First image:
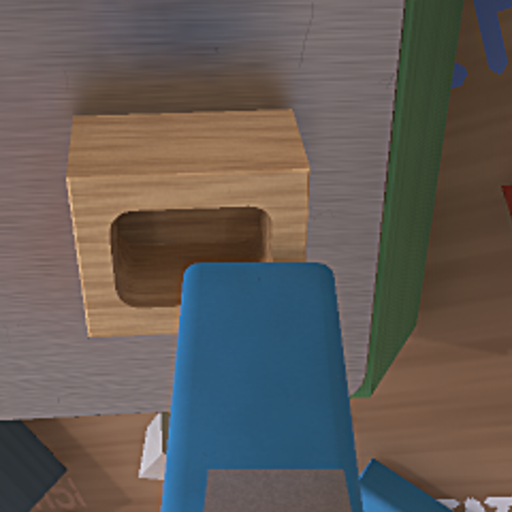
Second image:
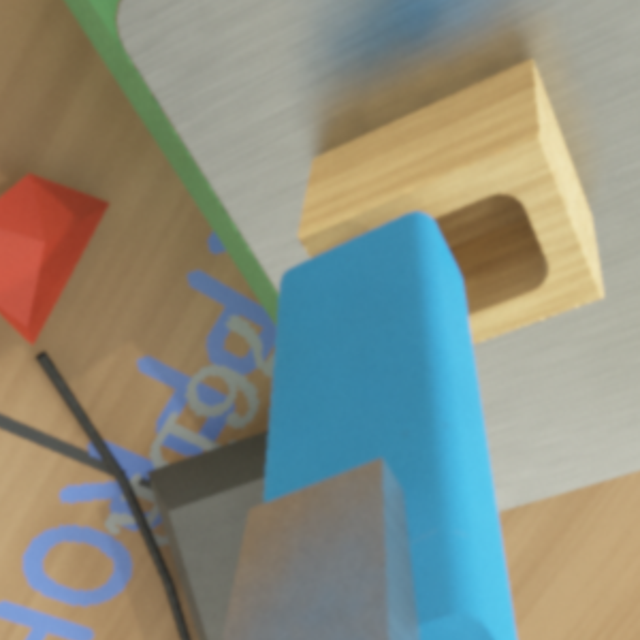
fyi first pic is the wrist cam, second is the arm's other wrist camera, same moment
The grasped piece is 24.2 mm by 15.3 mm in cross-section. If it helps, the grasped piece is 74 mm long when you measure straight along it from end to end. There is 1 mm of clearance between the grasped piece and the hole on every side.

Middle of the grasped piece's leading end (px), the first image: [258, 305]
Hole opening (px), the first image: [193, 259]
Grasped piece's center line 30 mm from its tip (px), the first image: [260, 419]
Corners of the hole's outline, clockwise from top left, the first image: [106, 211], [274, 205], [272, 302], [117, 309]
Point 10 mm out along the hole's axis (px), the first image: [195, 291]
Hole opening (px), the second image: [452, 268]
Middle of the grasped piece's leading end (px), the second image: [371, 284]
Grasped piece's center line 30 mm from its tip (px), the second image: [376, 411]
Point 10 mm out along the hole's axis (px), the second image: [451, 307]
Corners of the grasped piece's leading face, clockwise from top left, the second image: [272, 276], [426, 204], [469, 291], [322, 355]
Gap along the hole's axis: 5.6 mm
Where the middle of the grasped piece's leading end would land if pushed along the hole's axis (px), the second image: [373, 263]
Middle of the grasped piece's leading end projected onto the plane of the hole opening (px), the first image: [255, 287]
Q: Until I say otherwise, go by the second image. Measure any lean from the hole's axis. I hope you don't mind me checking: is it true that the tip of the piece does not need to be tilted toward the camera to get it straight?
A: No
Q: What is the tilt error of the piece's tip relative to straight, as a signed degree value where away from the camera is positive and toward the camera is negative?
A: +2°
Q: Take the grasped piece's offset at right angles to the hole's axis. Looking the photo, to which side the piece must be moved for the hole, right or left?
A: Right
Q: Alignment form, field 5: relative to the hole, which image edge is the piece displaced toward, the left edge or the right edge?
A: Left edge
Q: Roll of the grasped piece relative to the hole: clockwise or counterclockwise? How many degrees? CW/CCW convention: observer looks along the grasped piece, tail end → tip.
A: 0°
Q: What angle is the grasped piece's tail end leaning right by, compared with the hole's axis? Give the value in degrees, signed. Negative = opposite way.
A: 4
